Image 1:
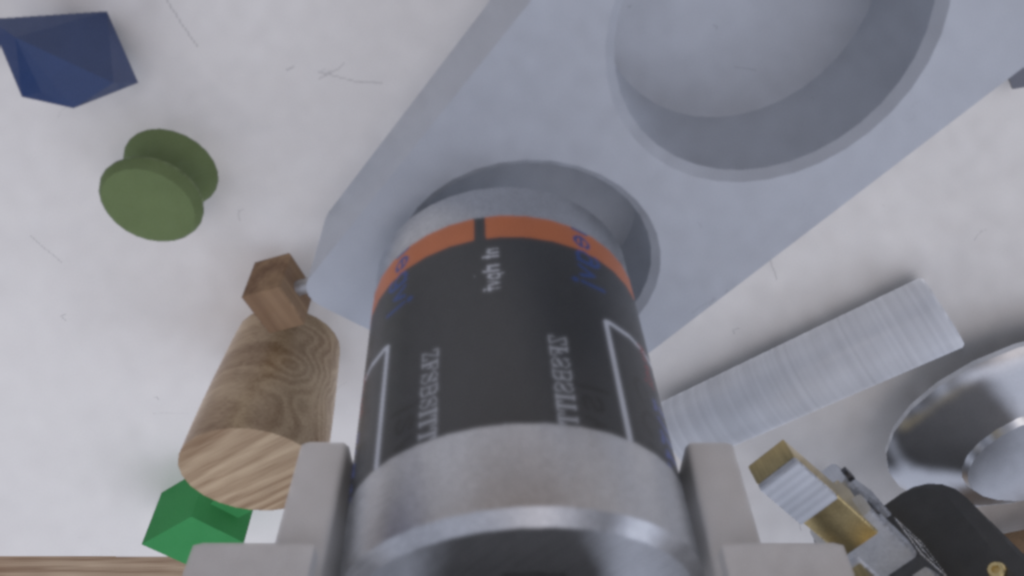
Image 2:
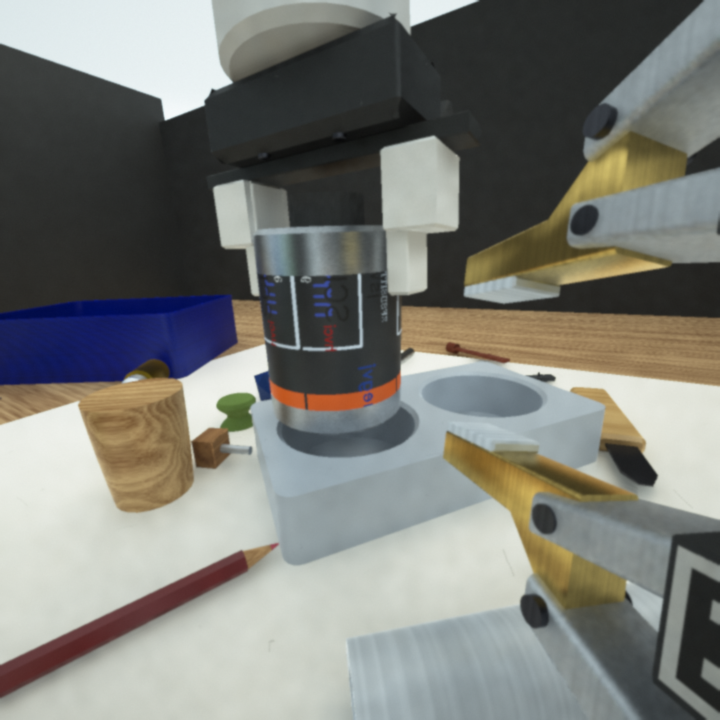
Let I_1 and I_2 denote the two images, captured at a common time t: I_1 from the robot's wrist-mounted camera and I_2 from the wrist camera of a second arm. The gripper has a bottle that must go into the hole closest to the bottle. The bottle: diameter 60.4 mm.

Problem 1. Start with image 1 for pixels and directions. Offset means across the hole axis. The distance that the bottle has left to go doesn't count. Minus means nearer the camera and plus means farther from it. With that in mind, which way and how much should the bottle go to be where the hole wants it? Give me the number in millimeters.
+1.8 mm
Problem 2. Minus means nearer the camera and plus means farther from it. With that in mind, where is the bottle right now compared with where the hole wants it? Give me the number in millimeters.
-1.8 mm
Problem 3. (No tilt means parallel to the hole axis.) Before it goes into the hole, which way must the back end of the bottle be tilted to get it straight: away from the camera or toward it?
The back end must be tilted 2° toward the camera.
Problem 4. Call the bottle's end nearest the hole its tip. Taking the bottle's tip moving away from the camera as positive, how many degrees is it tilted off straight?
-2°
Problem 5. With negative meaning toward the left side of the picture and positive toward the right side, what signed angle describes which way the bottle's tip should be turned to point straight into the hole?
+2°
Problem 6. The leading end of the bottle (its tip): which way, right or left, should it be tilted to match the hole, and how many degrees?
Right, 2°
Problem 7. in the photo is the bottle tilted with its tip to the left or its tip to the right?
left
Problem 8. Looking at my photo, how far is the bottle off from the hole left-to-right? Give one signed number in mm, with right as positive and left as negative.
-6.6 mm
